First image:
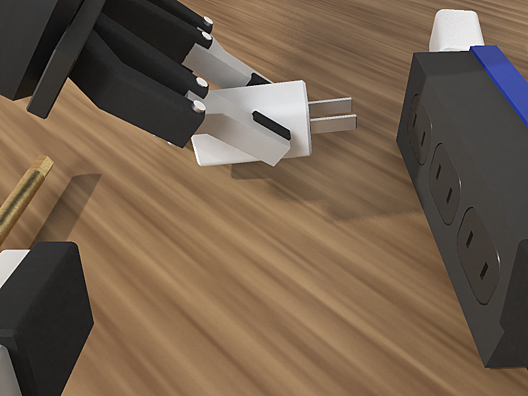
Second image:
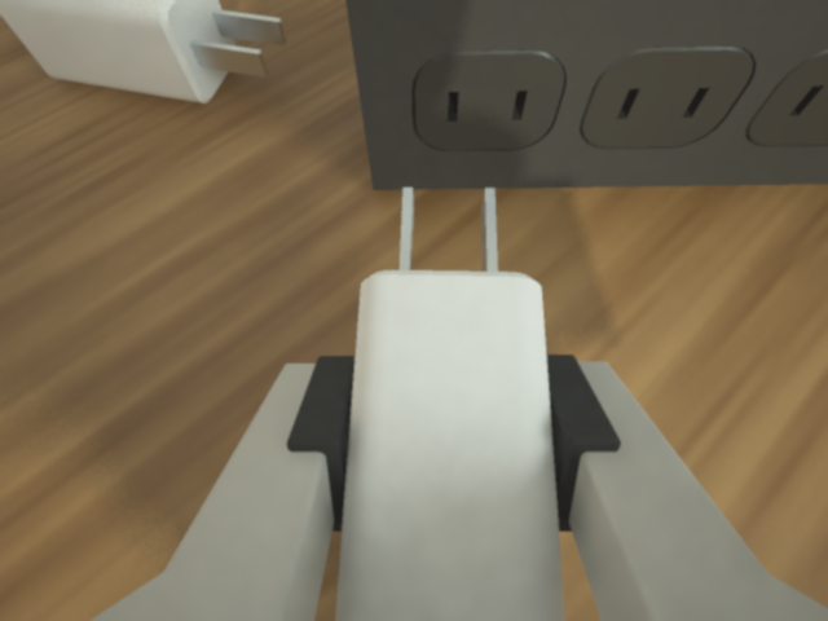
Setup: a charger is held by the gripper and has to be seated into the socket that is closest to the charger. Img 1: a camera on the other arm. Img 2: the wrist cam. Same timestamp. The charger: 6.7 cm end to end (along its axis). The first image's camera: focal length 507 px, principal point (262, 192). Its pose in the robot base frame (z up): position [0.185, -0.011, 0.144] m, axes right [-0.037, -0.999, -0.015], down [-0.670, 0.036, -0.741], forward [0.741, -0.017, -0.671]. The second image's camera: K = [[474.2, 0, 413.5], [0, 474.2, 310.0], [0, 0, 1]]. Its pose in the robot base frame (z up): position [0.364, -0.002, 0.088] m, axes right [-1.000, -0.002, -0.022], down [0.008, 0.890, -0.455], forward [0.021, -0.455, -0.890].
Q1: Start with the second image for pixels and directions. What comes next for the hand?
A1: Tilt the charger's back end 3° right and 6° to the near side, pivoting on its tip. Move the charger 8 mm right and 5 mm to the far side. Then slide it straight in.

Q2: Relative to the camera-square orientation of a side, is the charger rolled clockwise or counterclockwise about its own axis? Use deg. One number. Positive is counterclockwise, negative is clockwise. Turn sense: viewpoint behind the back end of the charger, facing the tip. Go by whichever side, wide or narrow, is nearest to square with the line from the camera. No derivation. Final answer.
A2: -2
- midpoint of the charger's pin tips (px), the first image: (354, 112)
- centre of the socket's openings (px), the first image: (418, 129)
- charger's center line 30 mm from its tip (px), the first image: (281, 120)
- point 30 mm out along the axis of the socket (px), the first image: (345, 132)
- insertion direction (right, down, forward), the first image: [1.00, -0.04, 0.02]
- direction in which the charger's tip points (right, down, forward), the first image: [0.99, -0.10, -0.08]
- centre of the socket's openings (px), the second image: (486, 106)
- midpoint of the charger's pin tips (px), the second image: (447, 197)
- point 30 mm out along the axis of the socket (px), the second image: (498, 234)
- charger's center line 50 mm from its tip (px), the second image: (446, 540)
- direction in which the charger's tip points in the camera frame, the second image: [0.03, -0.93, 0.36]
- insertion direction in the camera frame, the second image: [0.00, -0.89, 0.46]
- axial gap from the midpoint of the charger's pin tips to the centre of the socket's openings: 25 mm
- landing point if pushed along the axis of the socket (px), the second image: (443, 91)
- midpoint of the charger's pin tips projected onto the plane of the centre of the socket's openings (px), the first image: (415, 110)
